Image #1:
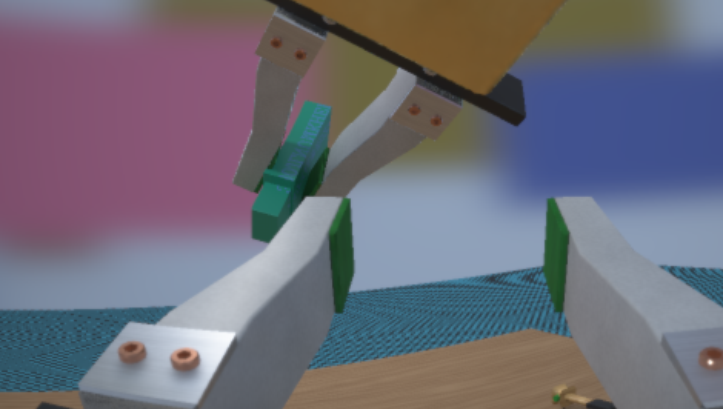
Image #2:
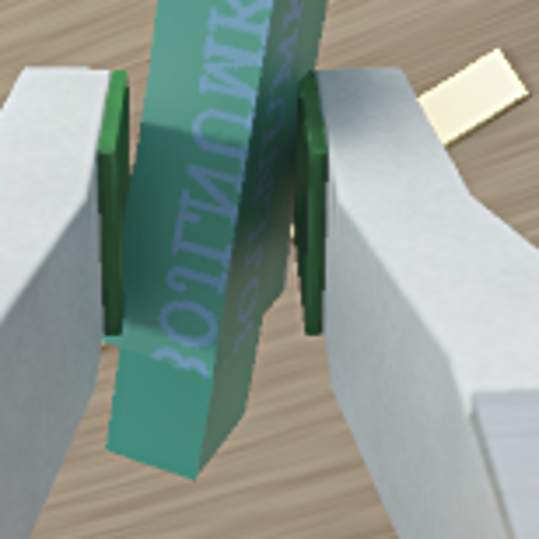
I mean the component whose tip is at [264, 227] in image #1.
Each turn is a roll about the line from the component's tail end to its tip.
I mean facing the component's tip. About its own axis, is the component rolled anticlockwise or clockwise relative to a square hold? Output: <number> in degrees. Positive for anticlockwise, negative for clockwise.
20
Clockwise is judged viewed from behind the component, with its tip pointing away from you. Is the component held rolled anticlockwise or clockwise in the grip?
clockwise
